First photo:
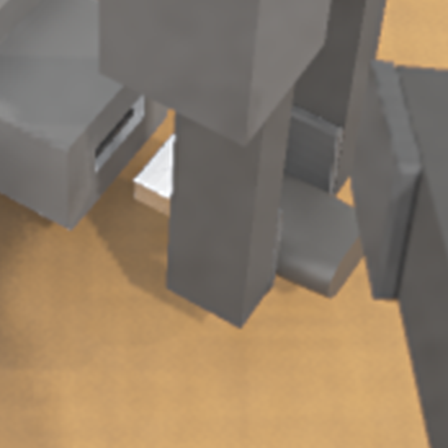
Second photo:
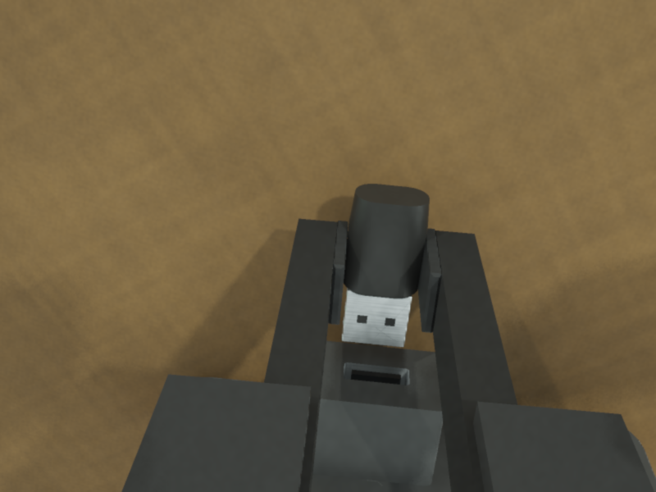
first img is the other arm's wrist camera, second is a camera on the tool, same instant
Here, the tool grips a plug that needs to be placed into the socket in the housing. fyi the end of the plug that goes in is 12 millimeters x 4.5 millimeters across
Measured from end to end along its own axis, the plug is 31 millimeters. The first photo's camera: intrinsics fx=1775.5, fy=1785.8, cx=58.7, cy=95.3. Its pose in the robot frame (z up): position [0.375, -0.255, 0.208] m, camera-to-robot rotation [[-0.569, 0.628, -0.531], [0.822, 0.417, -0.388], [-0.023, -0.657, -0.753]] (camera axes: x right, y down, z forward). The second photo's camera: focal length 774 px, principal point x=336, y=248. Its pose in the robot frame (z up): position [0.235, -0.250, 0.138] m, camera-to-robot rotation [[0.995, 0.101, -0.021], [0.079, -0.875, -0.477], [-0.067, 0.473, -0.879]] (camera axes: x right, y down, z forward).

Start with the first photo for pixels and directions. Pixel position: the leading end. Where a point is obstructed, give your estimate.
x=157, y=161
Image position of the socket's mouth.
x=120, y=132
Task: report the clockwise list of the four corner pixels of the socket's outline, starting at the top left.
x=144, y=91, x=144, y=115, x=94, y=173, x=94, y=150
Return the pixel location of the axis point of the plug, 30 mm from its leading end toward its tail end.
x=346, y=256
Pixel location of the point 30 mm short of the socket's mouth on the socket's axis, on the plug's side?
x=308, y=228
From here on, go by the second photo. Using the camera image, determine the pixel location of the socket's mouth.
x=376, y=373
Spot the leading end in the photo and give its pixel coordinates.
x=372, y=337
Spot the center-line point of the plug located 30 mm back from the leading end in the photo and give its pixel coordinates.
x=391, y=199
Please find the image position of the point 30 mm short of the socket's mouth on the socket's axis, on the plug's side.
x=394, y=236
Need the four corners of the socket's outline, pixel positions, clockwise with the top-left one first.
x=344, y=362, x=409, y=369, x=409, y=385, x=342, y=378
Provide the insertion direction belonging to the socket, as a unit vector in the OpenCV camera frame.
[-0.08, 0.88, 0.48]
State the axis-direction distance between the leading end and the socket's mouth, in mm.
5.5 mm
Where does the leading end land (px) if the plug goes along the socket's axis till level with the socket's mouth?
x=370, y=360
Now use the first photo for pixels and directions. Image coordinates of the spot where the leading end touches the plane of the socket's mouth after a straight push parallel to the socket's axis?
x=125, y=144
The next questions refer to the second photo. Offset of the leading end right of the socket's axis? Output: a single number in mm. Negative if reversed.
-1.6
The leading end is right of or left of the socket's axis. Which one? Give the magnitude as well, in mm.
left, 1.6 mm
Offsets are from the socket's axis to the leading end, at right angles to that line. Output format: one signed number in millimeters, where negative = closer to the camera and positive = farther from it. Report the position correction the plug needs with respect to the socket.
-3.8
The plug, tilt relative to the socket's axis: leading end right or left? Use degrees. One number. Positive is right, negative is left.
-1
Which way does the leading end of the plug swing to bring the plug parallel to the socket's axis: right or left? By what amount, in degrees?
right, 1 deg
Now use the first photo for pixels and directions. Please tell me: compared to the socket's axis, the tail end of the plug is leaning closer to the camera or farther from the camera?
closer
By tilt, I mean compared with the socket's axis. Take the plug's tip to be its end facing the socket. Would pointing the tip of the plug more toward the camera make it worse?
No
